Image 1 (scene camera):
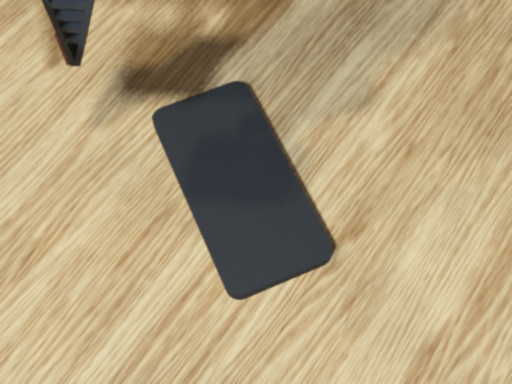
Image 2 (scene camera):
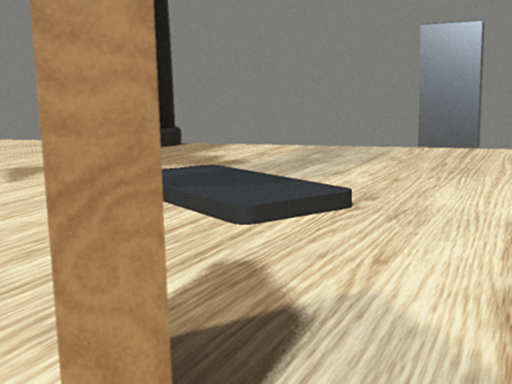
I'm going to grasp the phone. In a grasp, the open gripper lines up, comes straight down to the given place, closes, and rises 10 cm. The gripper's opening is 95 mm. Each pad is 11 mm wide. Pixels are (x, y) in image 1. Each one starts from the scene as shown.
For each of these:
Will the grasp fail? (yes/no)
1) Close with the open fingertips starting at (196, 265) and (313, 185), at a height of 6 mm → no
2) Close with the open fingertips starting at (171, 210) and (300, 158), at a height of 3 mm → no
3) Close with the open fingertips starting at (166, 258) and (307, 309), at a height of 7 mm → yes
